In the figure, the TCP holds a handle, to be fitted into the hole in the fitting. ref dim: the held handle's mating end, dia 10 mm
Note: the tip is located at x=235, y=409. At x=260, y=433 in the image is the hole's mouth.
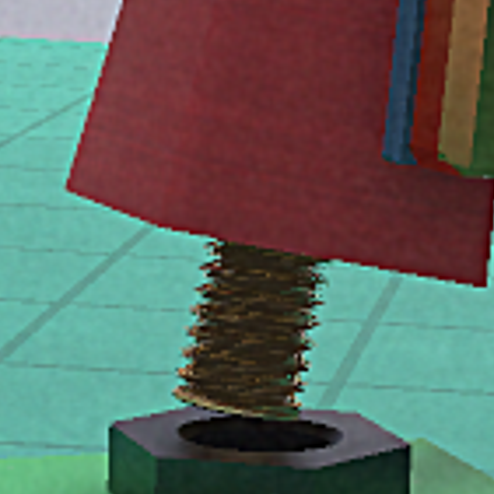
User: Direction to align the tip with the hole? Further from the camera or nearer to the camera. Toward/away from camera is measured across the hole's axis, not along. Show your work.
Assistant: Tip at x=235, y=409, hole at x=260, y=433
Gap along the axis ≈ 1.0 mm
Pushed straight in, it lands at x=234, y=422
Its miss has a component of 10.0 px further from the camera
Scale that way ≈ 2.94 px/mm
Offset = 10.0 / 2.94 = 3.4 mm
Final answer: Nearer

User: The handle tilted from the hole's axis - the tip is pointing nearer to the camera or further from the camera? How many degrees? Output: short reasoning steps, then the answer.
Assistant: If it were straight, the handle would be seen about 78° from end-on
It's seen about 84° from end-on
Its top leans 84 - 78 = 6° further from the camera, so its tip points nearer to the camera
Final answer: Nearer, 6°

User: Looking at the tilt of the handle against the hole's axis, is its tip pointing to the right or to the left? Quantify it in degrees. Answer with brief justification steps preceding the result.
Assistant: Tip at x=235, y=409
30 mm back along its center line: x=318, y=15
If it were straight, that would be at x=251, y=8
The difference has a component of 67.4 px to the right
At about 13.71 px/mm, that's 67.4 / 13.71 = 4.9 mm
Its top leans asin(4.9 / 30) = 9° that way, so its tip points to the left
Final answer: Left, 9°
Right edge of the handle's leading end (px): x=298, y=421
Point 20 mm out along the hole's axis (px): x=271, y=164
